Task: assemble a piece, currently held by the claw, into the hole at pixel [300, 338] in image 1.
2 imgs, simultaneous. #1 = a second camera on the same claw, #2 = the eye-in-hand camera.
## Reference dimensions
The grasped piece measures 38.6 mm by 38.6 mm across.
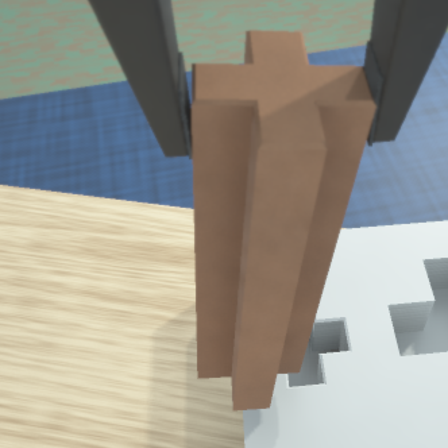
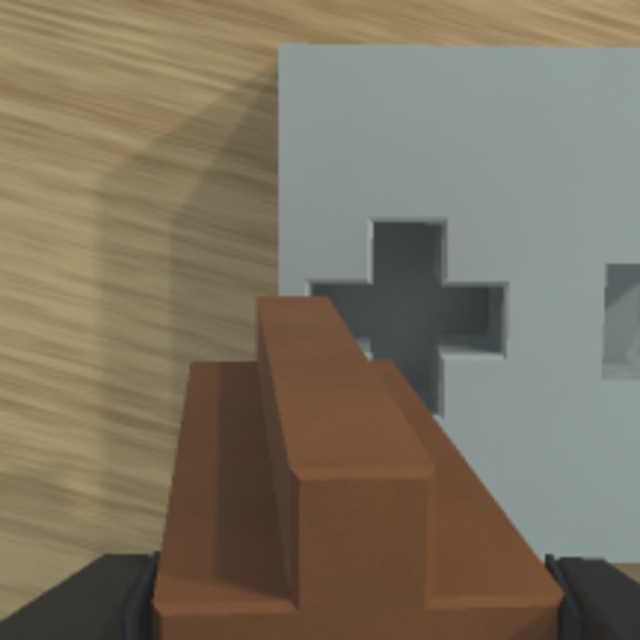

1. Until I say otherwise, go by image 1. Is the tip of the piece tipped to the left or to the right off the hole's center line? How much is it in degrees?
5° left
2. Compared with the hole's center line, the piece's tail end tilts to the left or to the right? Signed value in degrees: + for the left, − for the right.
-5
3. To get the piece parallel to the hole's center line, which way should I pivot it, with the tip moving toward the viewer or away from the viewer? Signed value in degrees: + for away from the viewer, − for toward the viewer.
0
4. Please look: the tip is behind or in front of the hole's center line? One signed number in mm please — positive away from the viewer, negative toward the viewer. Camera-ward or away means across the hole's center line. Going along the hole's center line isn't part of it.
-14.7
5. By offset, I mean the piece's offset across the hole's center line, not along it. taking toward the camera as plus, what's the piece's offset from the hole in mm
+14.7 mm
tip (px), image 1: [247, 359]
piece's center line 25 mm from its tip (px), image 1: [251, 329]
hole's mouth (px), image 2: [406, 320]
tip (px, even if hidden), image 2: [291, 394]
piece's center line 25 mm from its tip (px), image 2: [298, 421]
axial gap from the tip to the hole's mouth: 13.5 mm
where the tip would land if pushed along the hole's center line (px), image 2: [294, 382]
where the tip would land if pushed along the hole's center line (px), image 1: [249, 373]
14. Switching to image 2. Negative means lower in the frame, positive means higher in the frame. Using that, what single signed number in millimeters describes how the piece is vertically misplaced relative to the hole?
-12.7 mm
